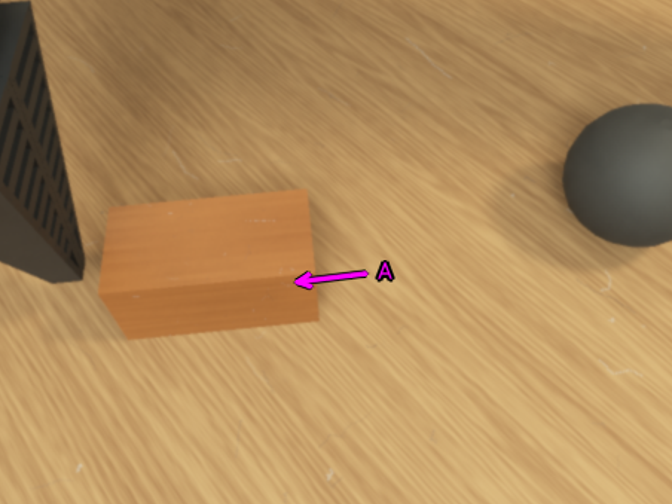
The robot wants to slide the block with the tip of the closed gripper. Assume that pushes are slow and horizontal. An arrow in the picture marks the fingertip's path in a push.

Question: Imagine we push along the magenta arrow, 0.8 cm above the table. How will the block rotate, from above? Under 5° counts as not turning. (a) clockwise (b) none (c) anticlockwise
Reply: b
